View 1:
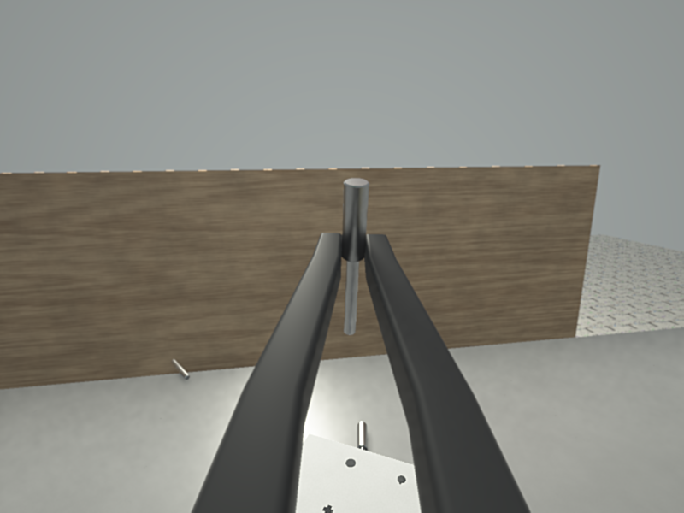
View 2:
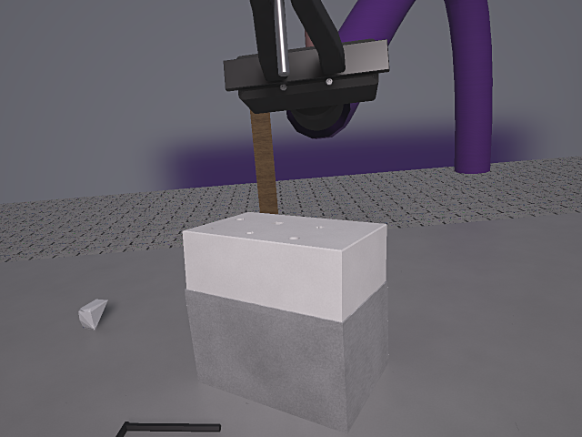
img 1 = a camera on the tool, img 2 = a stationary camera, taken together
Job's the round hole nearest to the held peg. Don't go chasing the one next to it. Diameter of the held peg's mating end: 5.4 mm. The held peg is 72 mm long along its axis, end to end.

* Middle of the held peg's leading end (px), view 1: [349, 331]
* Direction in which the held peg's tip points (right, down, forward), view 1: [-0.03, 0.87, 0.50]

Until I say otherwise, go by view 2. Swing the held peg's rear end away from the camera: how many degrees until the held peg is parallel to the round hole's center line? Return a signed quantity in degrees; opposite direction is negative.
-12

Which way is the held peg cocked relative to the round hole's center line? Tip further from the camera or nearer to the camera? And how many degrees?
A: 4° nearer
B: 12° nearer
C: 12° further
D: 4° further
B
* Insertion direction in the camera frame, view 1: [0.05, 0.94, 0.32]
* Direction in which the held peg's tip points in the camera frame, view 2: [0.08, 1.00, -0.01]
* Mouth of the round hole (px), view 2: [294, 238]

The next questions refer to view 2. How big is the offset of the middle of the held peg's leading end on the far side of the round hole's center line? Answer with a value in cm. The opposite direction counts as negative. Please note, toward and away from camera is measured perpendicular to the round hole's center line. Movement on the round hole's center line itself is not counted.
0.04
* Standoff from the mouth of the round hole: 7.93 cm
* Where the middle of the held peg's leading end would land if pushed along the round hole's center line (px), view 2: [288, 238]
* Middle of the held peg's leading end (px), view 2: [284, 74]

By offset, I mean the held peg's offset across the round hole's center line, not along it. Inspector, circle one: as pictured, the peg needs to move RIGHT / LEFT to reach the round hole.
Right
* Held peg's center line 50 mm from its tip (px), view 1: [354, 235]
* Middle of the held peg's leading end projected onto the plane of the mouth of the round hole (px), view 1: [356, 462]
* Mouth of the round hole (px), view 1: [350, 462]

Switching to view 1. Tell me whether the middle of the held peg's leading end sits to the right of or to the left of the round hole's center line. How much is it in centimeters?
Right, 0.30 cm

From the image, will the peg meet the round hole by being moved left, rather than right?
Yes
